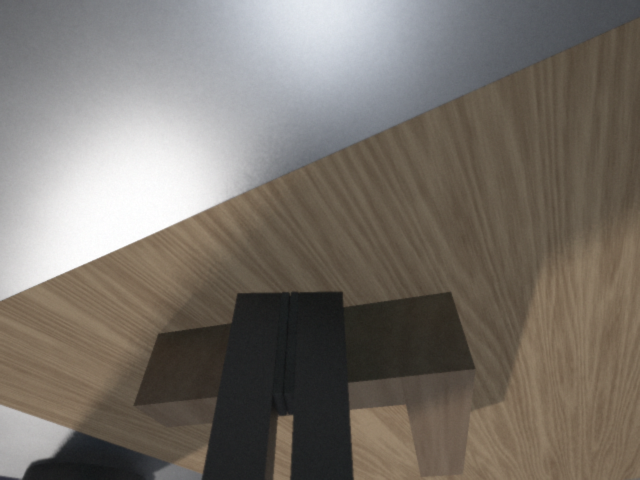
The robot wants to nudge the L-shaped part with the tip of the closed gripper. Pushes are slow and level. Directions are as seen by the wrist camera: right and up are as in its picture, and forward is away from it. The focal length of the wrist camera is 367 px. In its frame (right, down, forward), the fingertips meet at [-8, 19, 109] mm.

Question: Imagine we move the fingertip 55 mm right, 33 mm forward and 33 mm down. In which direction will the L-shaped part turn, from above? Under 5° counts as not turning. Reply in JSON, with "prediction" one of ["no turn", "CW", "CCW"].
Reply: {"prediction": "CW"}

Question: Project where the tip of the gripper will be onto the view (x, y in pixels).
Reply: [440, 373]

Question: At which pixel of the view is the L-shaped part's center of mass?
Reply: [372, 390]

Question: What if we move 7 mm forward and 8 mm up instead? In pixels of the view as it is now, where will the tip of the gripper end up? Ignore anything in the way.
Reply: [293, 276]

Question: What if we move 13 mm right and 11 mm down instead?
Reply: [334, 341]

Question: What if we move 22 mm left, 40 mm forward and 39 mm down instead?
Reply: [244, 383]

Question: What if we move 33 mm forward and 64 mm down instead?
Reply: [297, 454]
